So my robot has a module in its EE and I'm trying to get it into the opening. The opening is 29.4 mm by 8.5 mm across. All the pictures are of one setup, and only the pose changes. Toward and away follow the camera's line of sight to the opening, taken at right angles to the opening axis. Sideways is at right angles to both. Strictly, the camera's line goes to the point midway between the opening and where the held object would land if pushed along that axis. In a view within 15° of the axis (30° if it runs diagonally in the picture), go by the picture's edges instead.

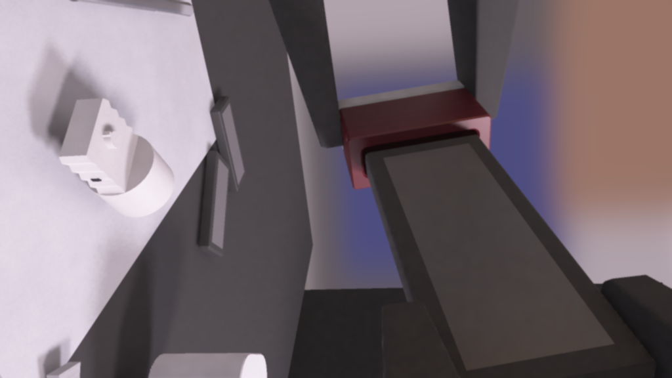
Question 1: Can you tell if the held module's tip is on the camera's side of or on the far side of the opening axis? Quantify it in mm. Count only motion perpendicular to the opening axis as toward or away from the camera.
0 mm

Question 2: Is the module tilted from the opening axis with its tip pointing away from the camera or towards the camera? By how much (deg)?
0.0°

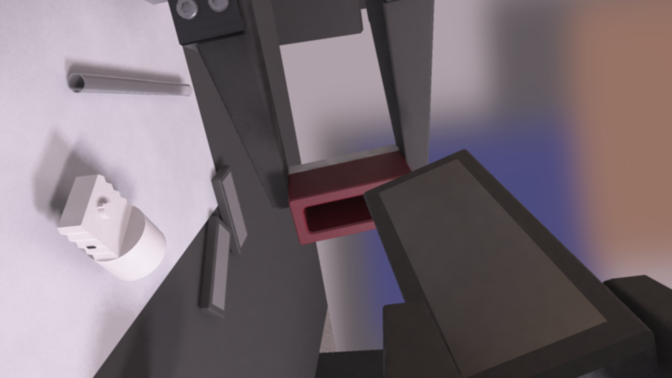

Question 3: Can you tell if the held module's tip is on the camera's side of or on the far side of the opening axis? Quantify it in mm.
Camera's side, 7 mm

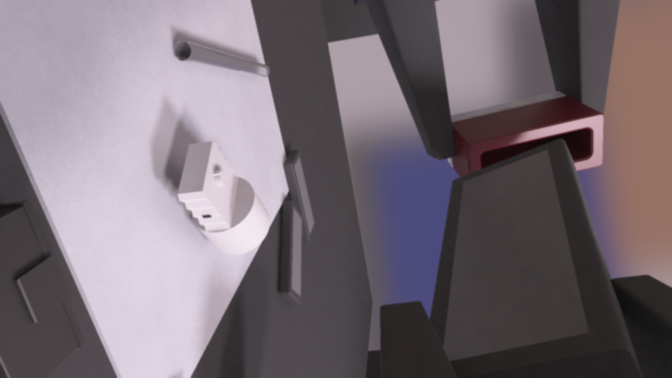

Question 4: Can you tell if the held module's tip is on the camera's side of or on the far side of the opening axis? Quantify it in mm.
Camera's side, 6 mm

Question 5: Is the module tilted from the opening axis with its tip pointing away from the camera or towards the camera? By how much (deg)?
Away, 12.8°

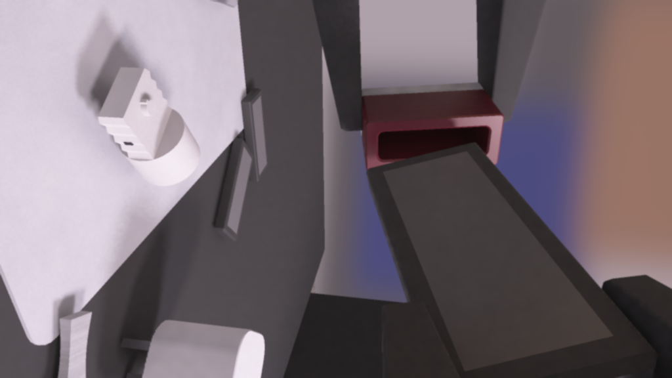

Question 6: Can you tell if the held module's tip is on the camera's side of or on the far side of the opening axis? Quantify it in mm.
0 mm

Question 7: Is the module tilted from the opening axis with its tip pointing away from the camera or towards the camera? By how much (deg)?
Away, 0.1°

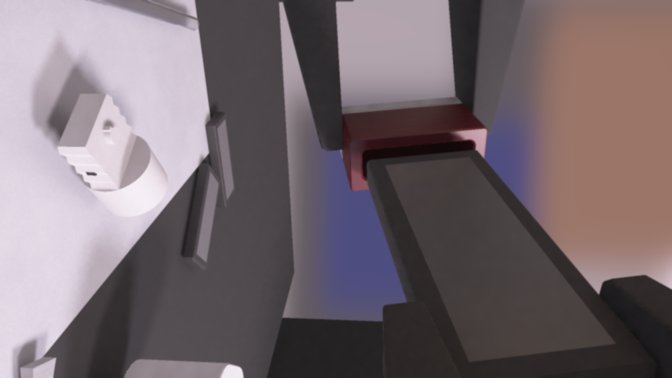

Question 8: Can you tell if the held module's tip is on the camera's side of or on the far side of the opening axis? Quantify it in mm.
0 mm

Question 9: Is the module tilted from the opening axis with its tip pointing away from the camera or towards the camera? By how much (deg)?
0.0°

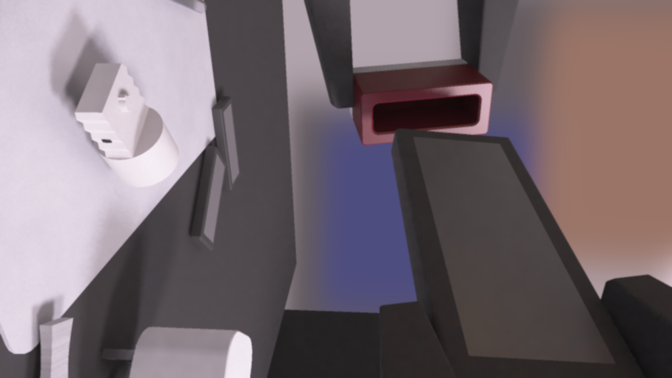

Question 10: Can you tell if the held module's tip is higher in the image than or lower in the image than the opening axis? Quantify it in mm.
Lower, 2 mm

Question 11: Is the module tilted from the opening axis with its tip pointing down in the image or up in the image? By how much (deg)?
Up, 6.6°

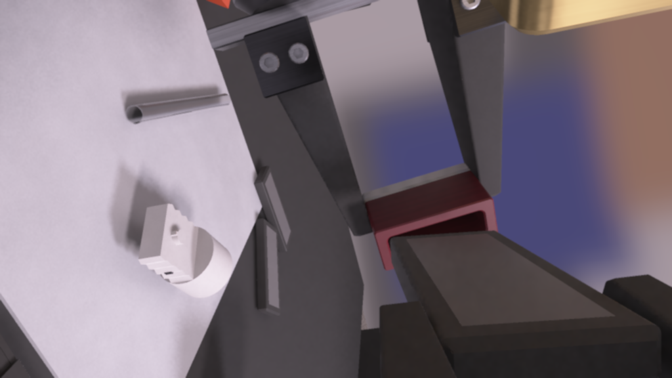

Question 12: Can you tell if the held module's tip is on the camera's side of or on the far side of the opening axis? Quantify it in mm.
Camera's side, 6 mm

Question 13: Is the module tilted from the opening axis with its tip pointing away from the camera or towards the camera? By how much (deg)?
Away, 23.3°

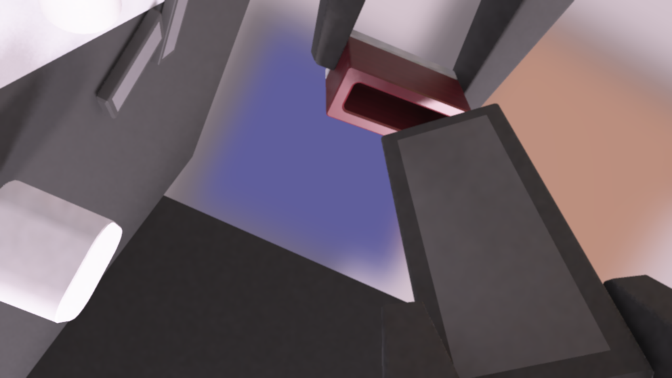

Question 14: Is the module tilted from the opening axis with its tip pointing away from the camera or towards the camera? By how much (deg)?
Towards, 0.8°
